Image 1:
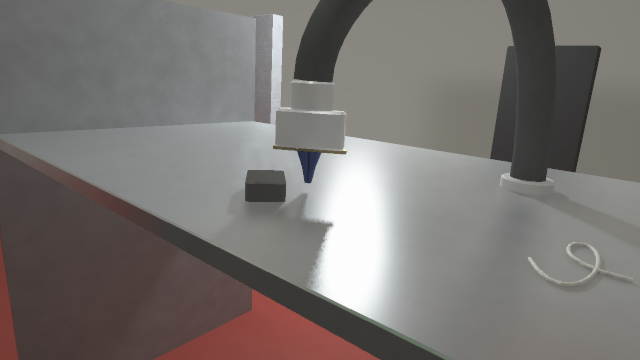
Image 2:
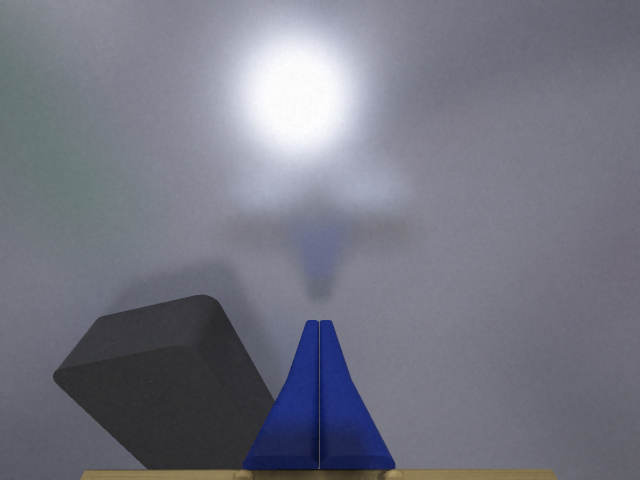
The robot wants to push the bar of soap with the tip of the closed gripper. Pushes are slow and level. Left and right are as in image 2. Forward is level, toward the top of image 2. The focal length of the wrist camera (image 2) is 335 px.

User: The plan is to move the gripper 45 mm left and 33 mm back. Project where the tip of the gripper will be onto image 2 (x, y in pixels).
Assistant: [216, 385]

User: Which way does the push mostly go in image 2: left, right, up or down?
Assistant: left

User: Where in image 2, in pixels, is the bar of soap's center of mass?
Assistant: [187, 399]

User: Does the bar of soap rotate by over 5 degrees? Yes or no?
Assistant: No

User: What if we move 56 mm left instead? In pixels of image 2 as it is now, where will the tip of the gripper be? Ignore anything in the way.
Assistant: [175, 332]

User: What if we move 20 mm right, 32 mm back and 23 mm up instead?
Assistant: [372, 437]

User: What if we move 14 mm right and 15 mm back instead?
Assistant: [352, 357]
